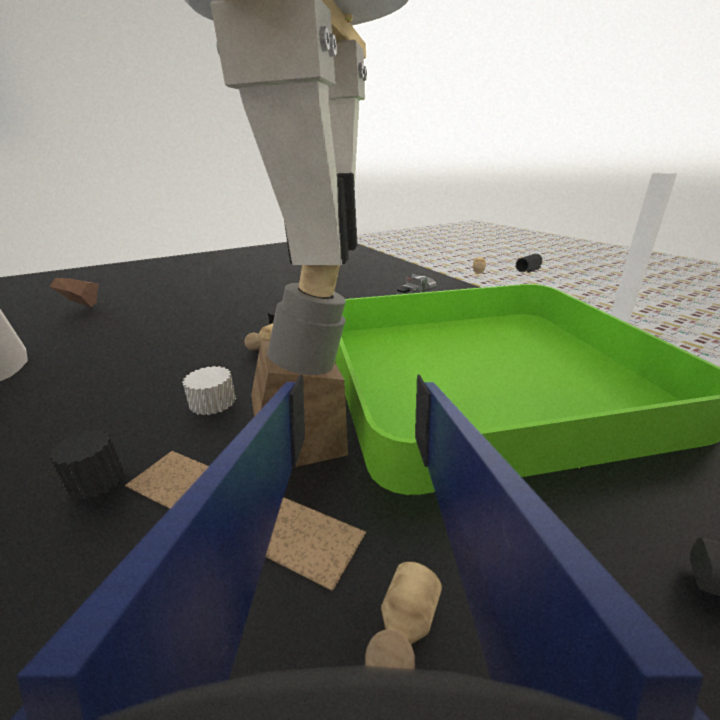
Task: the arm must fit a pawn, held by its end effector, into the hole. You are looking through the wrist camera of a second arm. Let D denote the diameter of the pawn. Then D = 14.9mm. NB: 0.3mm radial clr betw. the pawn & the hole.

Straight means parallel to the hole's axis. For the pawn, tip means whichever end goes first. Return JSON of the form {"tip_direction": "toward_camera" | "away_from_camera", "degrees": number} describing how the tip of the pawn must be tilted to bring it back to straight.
{"tip_direction": "toward_camera", "degrees": 9}
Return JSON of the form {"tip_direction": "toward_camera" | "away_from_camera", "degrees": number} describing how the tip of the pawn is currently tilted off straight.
{"tip_direction": "away_from_camera", "degrees": 9}
